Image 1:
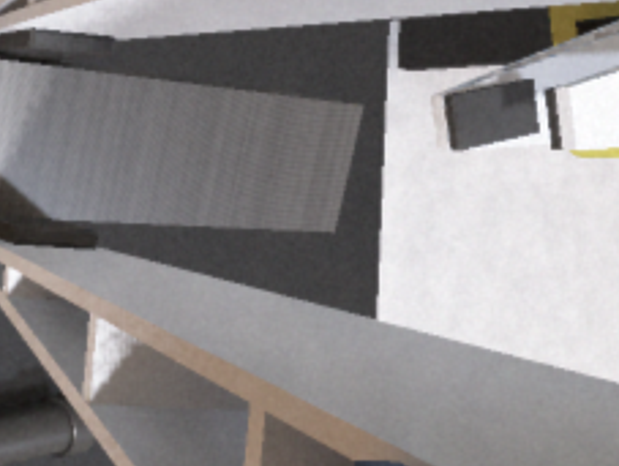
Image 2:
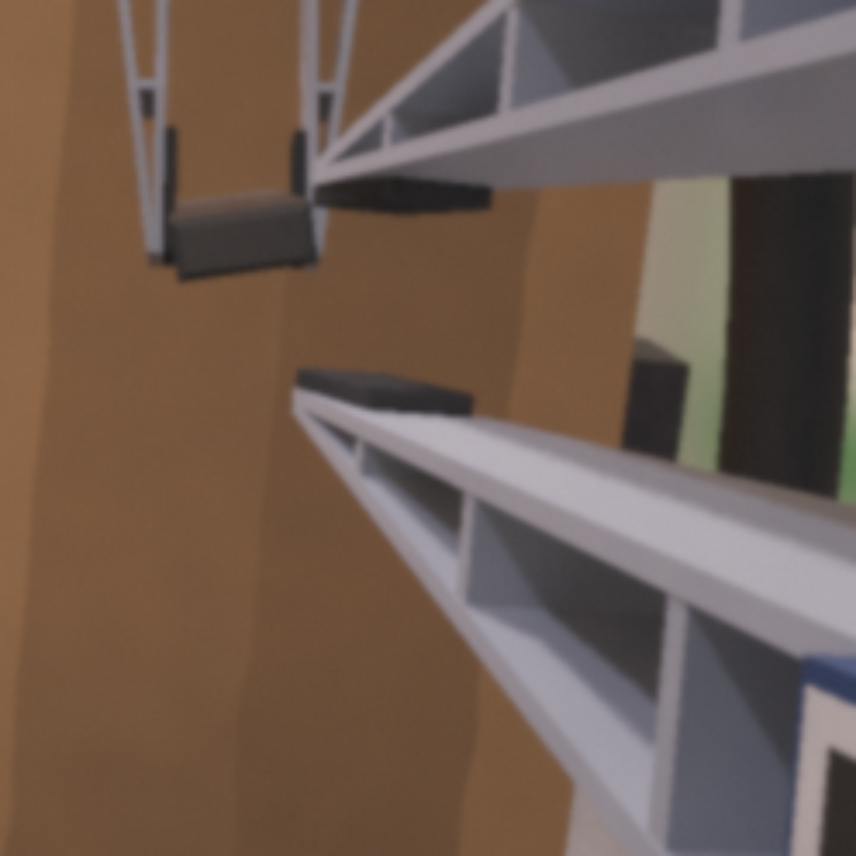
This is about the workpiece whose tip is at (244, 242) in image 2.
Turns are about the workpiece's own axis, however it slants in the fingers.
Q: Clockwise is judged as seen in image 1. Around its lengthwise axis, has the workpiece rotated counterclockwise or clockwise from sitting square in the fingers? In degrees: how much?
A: 9 degrees clockwise
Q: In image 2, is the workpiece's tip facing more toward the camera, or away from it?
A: toward
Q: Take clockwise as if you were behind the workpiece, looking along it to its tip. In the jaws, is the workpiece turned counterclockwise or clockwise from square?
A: clockwise
